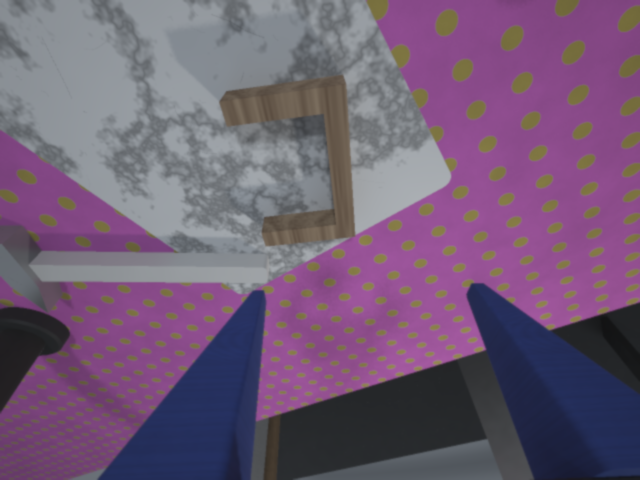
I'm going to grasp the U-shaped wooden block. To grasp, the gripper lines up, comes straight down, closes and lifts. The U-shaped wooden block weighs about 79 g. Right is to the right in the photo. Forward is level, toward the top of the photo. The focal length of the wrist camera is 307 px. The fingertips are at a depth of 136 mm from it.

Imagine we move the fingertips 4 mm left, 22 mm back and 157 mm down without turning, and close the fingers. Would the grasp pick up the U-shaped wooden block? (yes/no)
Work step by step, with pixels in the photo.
Open fingertips: (283, 169) and (386, 166)
Their height above the table: 11 mm
Way in: clear.
The fingers overlap it by 15 mm from their tips.
Width at the pads: 18 mm
Once gripped, the pads press on it head-on.
Weight: about 79 g
Center of mass: (313, 171), 23 mm horizontally from the middle of where it's gripped
The pads can hold that.
Answer: yes

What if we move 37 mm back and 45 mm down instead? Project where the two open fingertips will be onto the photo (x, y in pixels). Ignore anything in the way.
(279, 276) and (422, 271)
